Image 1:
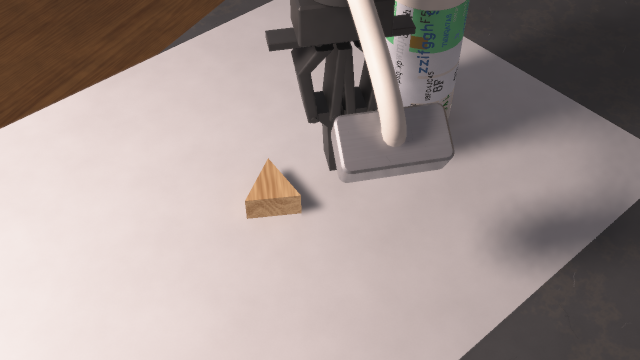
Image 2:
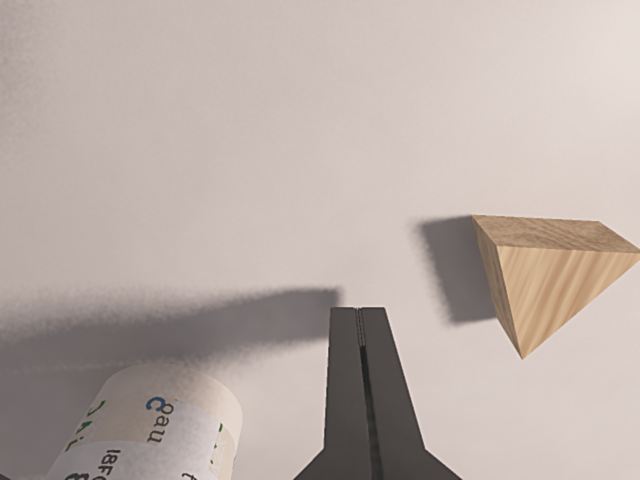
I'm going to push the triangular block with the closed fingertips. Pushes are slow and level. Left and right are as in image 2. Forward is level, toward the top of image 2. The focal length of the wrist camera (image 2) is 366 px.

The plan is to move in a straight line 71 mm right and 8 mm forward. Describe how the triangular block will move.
It slides, and turns counterclockwise by about 60° (seen from above).

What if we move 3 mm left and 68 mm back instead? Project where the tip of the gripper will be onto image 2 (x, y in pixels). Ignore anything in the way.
(342, 454)
